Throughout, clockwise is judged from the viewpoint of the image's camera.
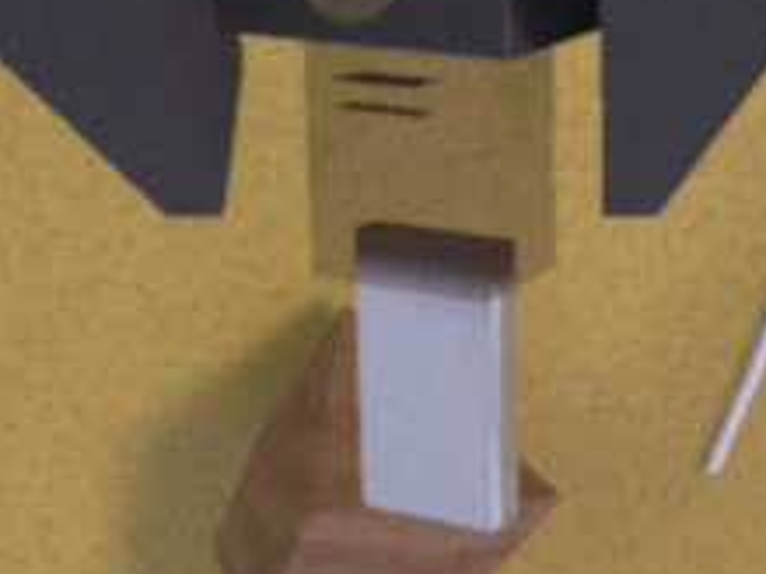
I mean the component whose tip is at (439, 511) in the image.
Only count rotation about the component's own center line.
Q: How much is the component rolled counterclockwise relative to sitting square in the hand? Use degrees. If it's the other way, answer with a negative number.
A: -26
